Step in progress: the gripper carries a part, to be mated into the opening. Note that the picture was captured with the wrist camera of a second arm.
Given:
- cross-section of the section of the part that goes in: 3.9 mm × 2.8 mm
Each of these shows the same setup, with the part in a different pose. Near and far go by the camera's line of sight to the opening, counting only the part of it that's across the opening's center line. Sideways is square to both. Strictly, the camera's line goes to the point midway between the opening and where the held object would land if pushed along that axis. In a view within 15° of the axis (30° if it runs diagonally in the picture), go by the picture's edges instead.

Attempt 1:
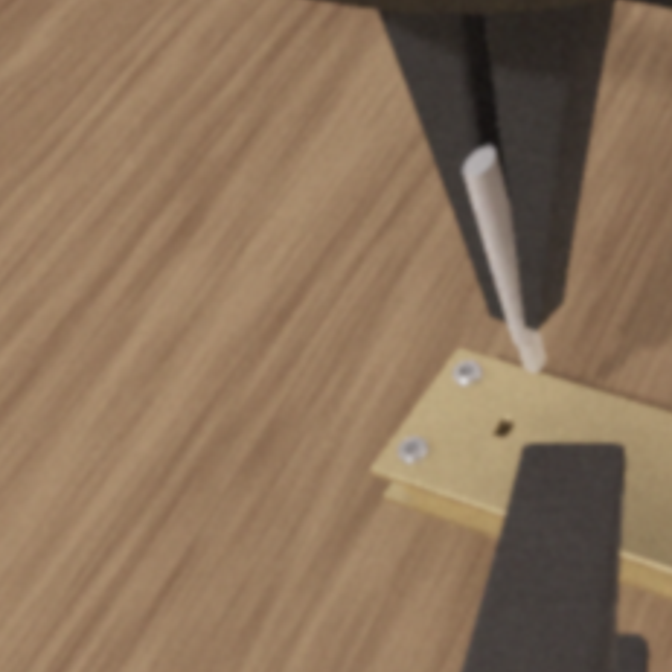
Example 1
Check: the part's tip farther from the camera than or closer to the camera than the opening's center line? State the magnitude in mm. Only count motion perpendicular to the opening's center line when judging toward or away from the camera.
6 mm farther

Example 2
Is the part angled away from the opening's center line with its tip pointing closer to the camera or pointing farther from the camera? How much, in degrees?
0°

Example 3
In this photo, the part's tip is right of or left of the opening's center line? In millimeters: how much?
8 mm right
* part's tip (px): (535, 363)
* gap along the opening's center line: 7 mm

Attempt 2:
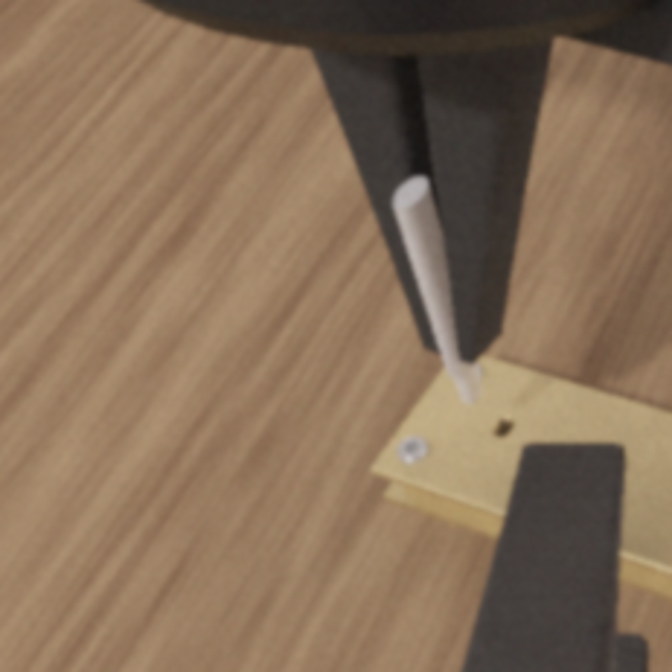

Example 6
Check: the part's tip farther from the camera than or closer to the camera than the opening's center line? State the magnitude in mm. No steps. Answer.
1 mm closer

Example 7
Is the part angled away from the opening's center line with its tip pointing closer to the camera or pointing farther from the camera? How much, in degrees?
1° farther

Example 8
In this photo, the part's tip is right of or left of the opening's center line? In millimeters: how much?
3 mm left
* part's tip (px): (472, 395)
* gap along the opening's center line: 10 mm

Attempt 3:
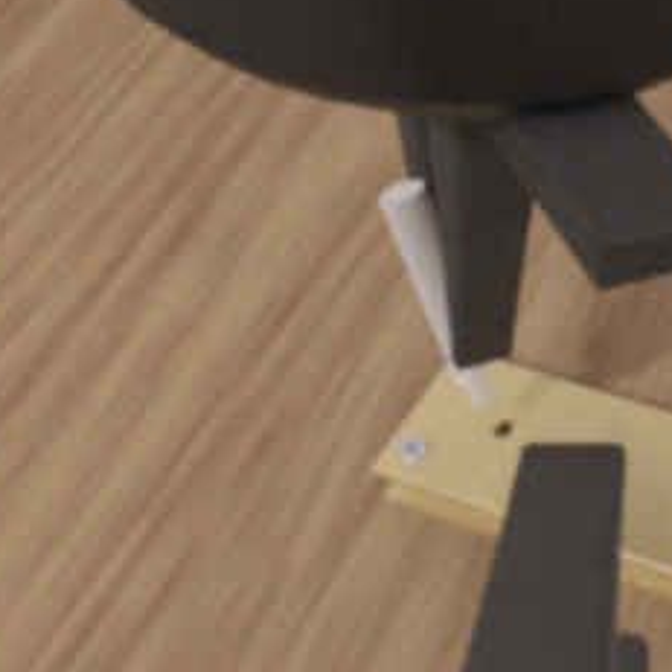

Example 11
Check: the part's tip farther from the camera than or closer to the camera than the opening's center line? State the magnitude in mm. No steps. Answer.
0 mm

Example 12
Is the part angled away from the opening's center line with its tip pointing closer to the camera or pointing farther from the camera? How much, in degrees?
2° closer

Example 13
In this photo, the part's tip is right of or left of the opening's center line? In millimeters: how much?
1 mm left
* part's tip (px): (484, 398)
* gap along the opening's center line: 9 mm

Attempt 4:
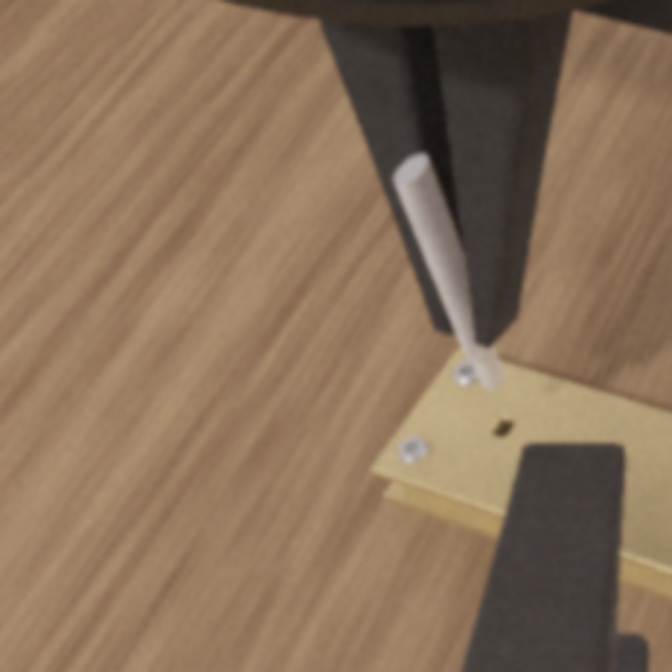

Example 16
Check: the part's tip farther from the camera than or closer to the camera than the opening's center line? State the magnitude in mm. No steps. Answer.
1 mm closer

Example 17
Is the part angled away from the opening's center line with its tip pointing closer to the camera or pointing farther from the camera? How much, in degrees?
2° closer

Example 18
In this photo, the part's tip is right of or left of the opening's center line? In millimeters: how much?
1 mm right
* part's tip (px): (494, 382)
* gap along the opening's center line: 12 mm

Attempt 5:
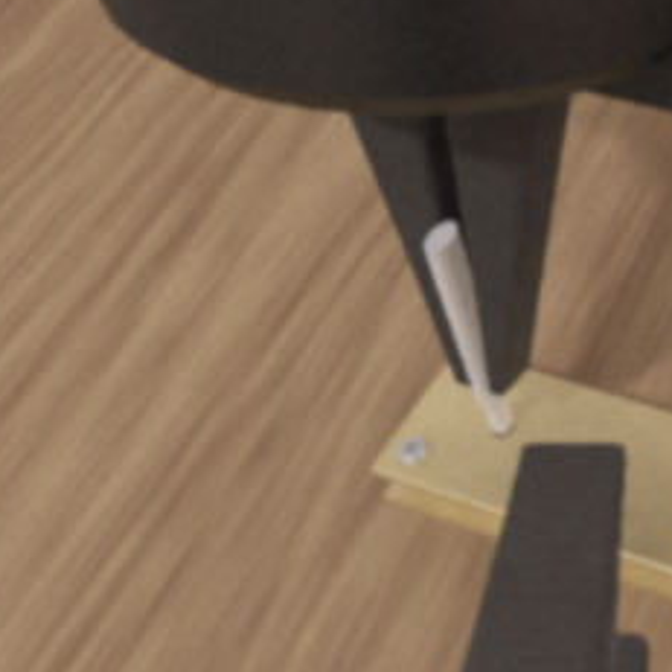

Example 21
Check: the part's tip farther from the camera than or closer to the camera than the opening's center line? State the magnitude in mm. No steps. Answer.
0 mm

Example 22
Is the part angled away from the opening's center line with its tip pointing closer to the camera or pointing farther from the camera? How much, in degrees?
0°

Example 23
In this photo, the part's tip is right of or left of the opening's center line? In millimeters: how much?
0 mm
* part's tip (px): (502, 425)
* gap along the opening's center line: 0 mm

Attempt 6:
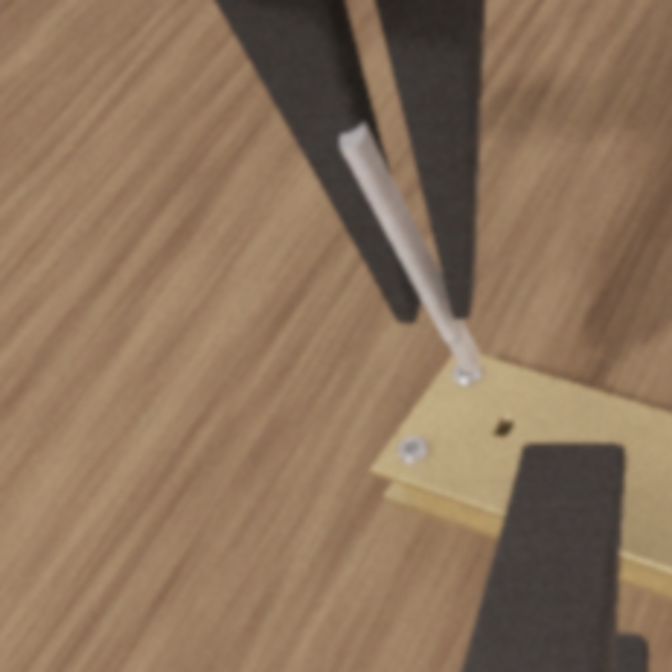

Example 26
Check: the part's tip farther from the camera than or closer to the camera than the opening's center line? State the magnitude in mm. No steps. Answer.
1 mm closer

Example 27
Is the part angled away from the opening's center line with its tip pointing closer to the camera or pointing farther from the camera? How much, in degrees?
7° closer

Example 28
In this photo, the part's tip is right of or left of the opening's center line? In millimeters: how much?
2 mm left
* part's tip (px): (472, 363)
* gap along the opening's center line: 17 mm

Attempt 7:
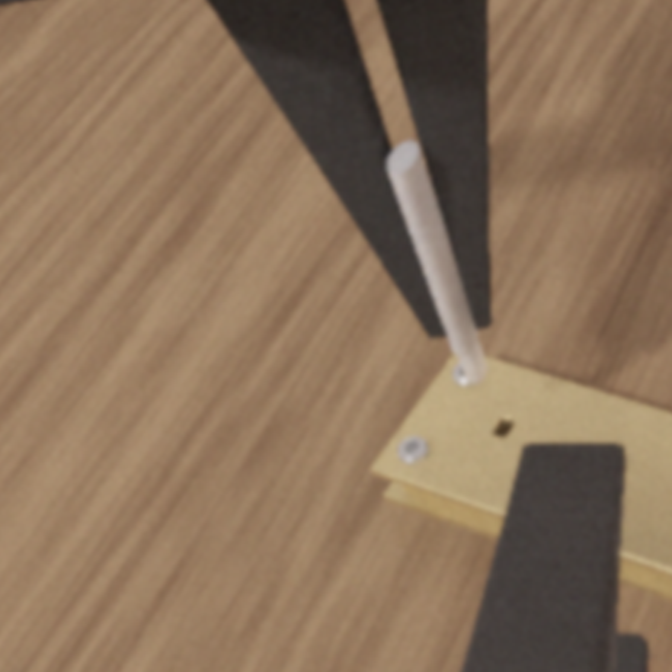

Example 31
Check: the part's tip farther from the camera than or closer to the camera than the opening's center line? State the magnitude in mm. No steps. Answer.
2 mm closer

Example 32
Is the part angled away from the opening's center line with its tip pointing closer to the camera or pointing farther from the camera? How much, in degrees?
0°

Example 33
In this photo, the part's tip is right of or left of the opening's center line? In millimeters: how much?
1 mm left
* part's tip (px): (477, 373)
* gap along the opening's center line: 16 mm

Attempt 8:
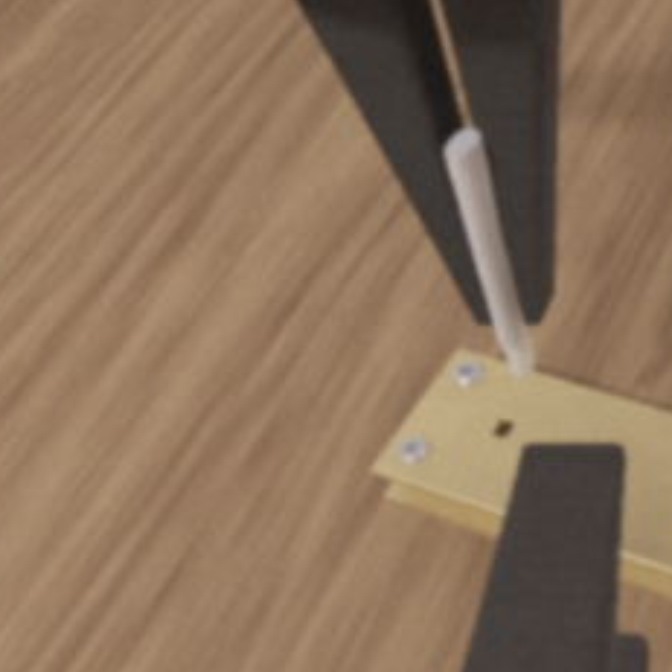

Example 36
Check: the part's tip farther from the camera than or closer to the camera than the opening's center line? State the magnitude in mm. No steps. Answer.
5 mm closer

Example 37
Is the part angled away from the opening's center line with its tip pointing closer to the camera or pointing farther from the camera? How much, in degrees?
1° closer

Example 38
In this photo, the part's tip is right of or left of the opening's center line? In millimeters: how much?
6 mm right
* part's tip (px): (523, 367)
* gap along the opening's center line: 17 mm
